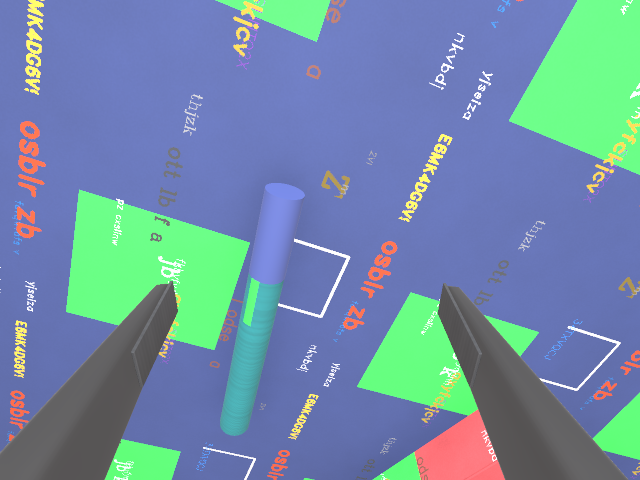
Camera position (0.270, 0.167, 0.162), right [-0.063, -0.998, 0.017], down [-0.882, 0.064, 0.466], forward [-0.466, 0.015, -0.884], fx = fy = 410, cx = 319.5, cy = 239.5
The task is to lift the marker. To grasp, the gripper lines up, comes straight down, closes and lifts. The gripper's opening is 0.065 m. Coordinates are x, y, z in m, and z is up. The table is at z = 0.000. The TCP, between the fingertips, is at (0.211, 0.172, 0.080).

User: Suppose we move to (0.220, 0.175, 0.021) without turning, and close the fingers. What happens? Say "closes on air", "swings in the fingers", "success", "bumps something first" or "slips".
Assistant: closes on air
